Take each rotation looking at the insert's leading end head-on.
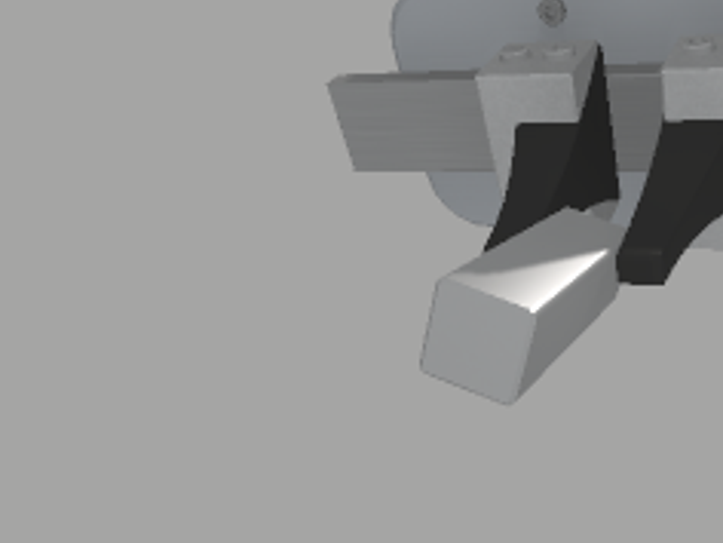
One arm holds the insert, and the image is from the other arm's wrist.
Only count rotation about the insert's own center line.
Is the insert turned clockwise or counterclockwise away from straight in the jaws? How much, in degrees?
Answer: 19° clockwise
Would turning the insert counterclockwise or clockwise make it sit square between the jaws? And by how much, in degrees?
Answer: 19° counterclockwise
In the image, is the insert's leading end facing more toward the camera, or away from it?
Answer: Toward
